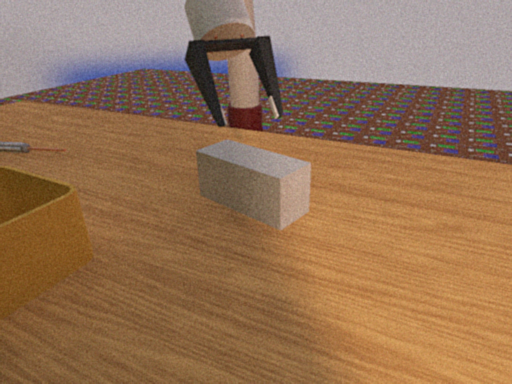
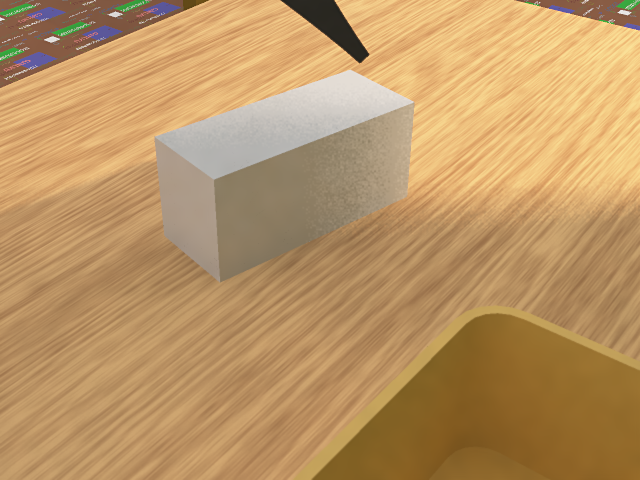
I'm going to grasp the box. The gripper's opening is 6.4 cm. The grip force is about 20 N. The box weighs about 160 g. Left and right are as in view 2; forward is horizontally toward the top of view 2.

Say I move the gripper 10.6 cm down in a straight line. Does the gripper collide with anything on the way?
Yes
